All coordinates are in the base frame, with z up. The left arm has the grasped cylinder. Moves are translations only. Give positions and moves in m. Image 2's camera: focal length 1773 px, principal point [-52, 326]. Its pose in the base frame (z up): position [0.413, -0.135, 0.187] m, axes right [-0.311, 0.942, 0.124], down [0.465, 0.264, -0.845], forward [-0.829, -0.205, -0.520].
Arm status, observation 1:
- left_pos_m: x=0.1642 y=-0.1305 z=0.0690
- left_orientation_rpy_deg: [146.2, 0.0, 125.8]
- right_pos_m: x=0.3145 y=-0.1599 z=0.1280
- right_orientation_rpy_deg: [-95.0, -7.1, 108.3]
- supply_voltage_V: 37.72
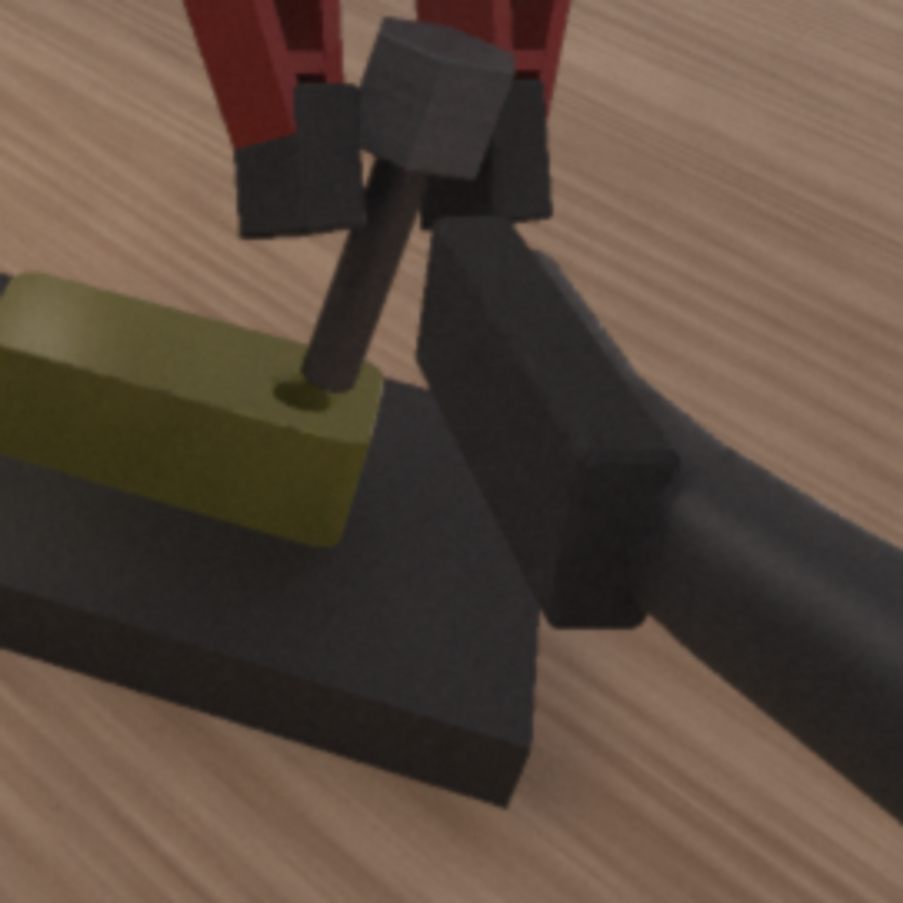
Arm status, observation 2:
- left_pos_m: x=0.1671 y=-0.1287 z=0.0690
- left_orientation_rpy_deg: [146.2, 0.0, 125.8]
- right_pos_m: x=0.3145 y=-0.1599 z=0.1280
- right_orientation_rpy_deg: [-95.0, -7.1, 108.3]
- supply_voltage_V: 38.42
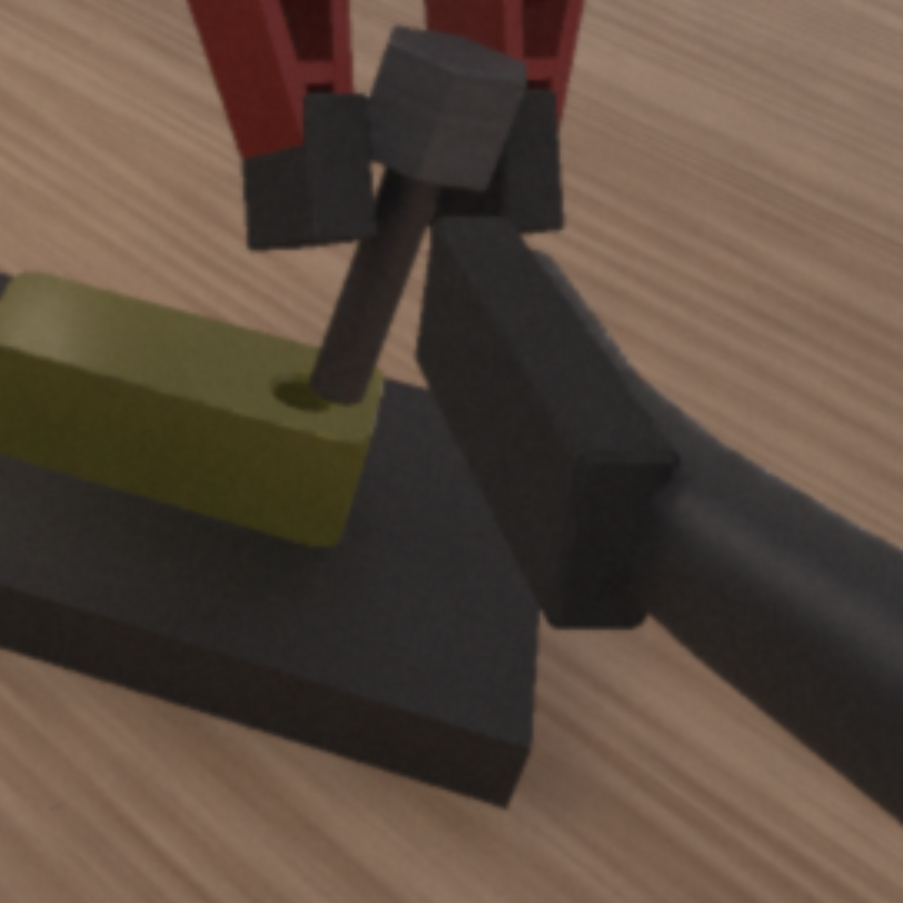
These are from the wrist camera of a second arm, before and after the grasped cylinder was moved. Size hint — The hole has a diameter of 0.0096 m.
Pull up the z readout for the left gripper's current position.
0.0690 m
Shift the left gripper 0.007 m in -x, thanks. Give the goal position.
x=0.1601 y=-0.1287 z=0.0690
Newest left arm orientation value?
[146.2, 0.0, 125.8]
